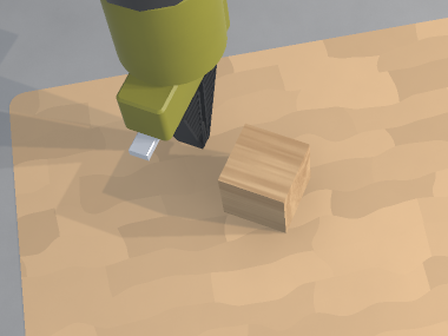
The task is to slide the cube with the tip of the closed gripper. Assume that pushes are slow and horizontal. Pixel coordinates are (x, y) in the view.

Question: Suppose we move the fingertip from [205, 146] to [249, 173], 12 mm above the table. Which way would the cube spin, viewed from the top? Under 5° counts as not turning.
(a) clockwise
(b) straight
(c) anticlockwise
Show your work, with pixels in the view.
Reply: In the view, it goes mostly right.
The center of mass is at [265, 178]. Projected to the push's height, it's at [266, 185].
The push's line passes through the center of mass.
Pushing right, through the center of mass, slides it with almost no turn.
Answer: b
